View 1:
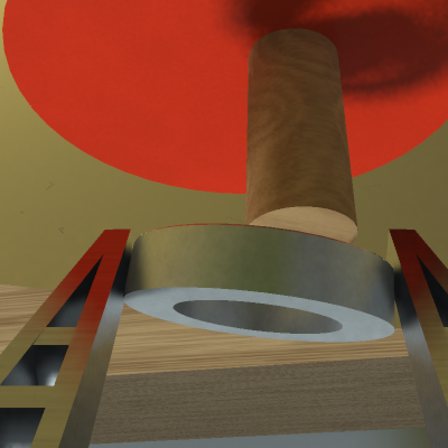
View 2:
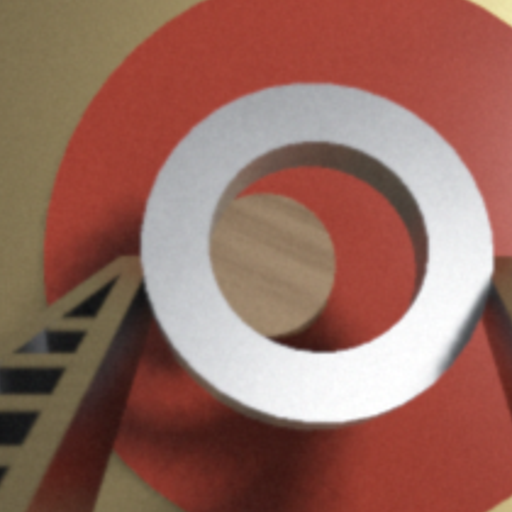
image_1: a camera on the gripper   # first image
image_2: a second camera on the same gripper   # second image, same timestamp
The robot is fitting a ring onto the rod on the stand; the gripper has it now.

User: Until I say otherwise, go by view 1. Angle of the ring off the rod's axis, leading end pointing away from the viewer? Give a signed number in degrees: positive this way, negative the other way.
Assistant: -11.5
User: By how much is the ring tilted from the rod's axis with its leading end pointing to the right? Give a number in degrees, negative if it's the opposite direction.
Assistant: +6.4
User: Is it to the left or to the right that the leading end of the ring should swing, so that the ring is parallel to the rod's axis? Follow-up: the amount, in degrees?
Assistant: 6.4° left
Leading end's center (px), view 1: (262, 261)
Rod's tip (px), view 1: (301, 234)
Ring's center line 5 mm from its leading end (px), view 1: (259, 292)
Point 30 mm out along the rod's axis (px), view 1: (310, 423)
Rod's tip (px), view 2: (263, 264)
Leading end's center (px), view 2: (313, 264)
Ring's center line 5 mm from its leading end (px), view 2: (316, 253)
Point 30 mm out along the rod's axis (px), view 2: (249, 243)
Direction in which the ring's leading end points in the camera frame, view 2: [-0.10, 0.27, 0.96]
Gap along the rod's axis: 5 mm
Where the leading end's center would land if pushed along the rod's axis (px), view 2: (313, 266)
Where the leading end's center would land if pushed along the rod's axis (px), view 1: (262, 233)
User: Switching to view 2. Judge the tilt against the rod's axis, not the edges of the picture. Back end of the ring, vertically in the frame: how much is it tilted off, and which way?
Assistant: 11.7°, up
